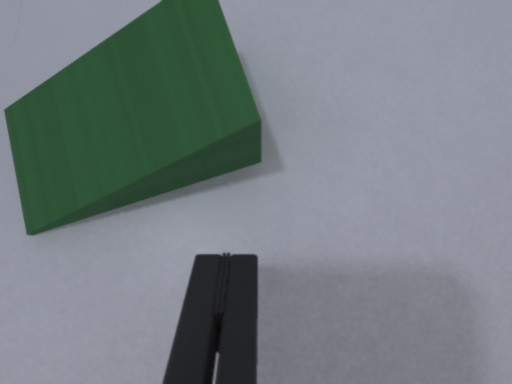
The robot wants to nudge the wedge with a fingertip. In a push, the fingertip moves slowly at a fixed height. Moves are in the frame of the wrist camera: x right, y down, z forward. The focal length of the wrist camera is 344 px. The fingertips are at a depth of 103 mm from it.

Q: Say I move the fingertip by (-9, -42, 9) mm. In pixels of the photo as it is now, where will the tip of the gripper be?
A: (201, 136)

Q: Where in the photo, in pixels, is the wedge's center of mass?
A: (153, 112)

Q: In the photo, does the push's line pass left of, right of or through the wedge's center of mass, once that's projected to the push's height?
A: Right of it

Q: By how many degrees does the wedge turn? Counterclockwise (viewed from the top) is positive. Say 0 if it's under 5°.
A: 9
